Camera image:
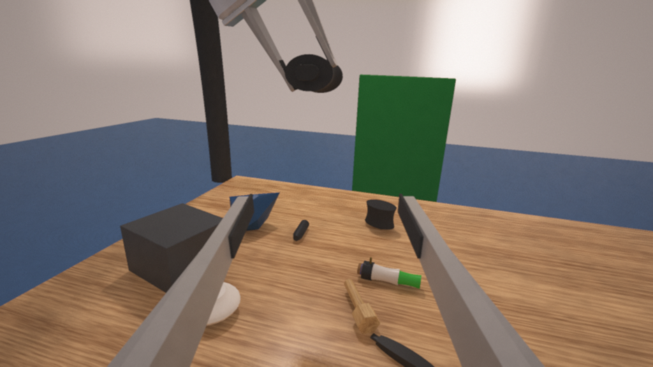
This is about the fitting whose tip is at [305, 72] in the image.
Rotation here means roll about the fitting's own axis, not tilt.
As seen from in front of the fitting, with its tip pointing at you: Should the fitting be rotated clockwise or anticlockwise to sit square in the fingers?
anticlockwise

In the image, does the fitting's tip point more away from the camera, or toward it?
toward
